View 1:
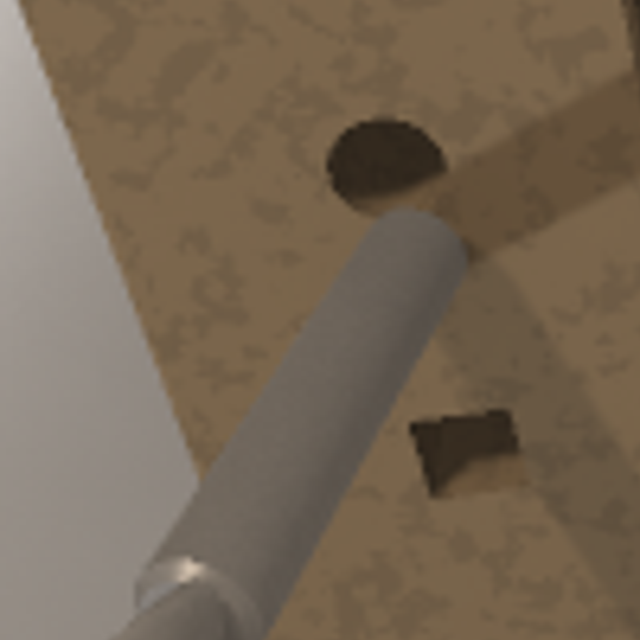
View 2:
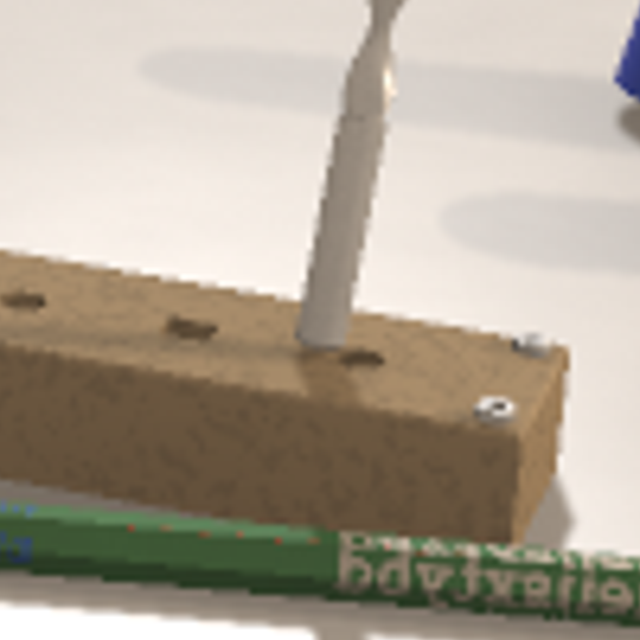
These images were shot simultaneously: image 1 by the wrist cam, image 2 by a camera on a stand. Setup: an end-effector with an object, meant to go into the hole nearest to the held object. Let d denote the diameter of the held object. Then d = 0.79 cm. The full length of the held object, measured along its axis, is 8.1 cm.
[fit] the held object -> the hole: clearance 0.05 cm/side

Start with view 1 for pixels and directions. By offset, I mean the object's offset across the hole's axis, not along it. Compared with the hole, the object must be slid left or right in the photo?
Left
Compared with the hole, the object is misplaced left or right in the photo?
Right
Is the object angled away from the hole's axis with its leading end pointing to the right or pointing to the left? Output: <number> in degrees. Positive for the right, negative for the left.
13.0
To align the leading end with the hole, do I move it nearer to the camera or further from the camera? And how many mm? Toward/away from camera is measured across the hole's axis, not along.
nearer, 5.2 mm
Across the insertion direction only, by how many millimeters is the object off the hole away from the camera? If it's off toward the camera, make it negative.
+5.2 mm
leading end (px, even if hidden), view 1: [419, 247]
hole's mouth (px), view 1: [387, 170]
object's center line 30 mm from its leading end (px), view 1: [243, 540]
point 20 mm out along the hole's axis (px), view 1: [344, 345]
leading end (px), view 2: [318, 345]
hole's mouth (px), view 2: [357, 358]
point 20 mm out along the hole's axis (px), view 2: [371, 236]
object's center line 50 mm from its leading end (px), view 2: [380, 30]
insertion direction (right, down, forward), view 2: [-0.11, 0.98, 0.15]
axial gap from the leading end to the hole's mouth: 1.4 mm
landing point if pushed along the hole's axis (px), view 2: [317, 354]
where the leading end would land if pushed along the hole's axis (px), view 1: [422, 236]
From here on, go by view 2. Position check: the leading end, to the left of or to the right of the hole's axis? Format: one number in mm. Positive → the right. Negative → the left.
-6.3
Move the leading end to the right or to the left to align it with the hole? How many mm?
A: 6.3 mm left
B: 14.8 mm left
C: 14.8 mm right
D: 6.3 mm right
D
